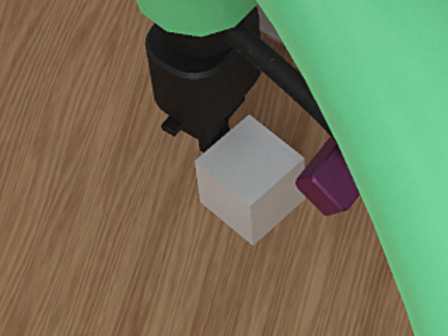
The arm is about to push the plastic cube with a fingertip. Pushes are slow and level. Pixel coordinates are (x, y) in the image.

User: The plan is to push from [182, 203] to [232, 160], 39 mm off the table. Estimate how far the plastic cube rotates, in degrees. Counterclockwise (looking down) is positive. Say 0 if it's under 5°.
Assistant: -29
